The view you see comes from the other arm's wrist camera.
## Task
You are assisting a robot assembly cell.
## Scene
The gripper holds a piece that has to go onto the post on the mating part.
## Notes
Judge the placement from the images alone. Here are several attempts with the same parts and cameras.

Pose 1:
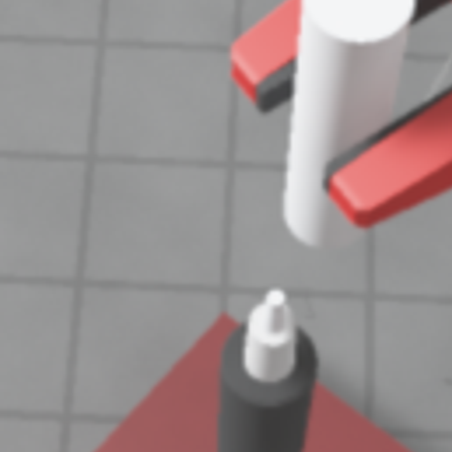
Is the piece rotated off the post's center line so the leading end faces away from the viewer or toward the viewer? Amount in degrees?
2 degrees away
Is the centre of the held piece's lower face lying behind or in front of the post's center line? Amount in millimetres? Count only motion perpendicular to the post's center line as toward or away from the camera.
1.8 mm behind
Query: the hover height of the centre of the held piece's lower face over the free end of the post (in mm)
21.6

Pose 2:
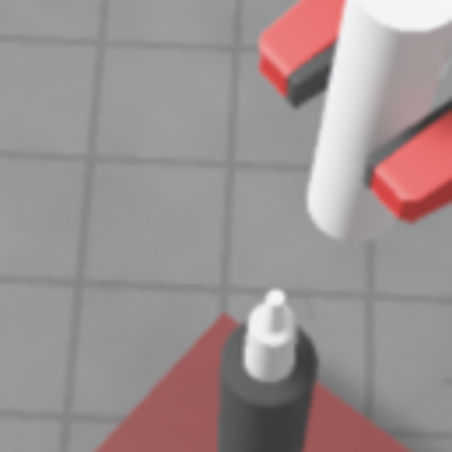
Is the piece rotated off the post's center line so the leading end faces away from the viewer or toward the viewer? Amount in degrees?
3 degrees away
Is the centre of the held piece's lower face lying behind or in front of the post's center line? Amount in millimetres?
1.3 mm in front
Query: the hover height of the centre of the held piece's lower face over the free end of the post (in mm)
29.9

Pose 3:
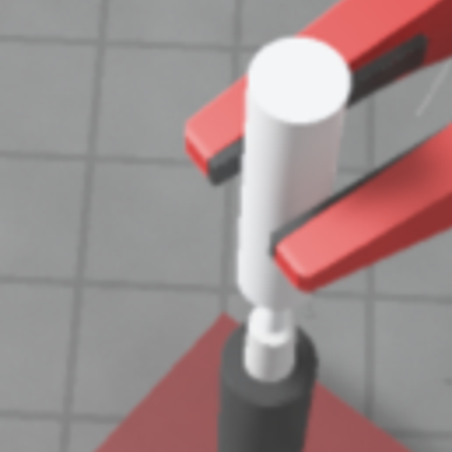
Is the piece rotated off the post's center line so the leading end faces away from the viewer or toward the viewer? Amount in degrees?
0 degrees
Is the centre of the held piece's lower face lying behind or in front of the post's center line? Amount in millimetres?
0.0 mm
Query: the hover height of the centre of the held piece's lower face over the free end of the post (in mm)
6.3

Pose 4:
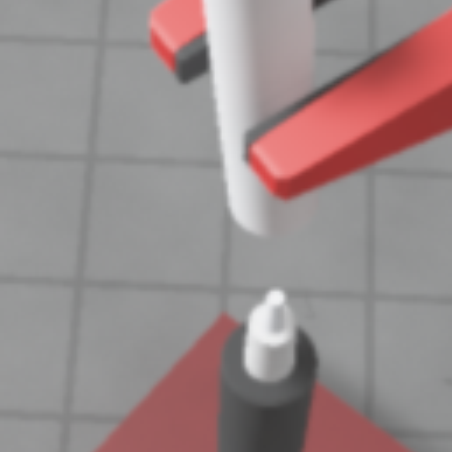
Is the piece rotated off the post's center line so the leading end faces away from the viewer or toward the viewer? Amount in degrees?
2 degrees toward
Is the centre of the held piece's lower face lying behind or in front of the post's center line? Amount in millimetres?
1.1 mm in front
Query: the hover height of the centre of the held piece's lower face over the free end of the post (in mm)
27.7

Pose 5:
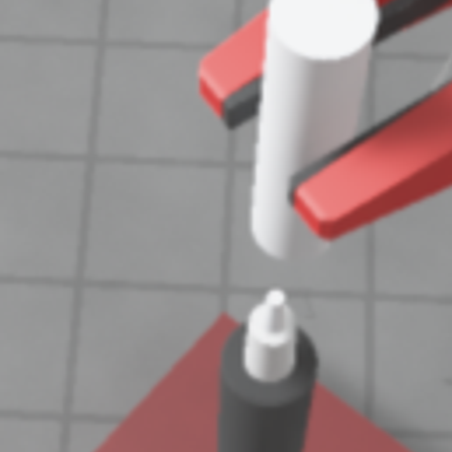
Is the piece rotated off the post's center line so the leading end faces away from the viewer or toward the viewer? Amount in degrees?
2 degrees away
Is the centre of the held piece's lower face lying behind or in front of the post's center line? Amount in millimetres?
1.5 mm behind
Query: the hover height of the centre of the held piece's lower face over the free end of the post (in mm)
17.7
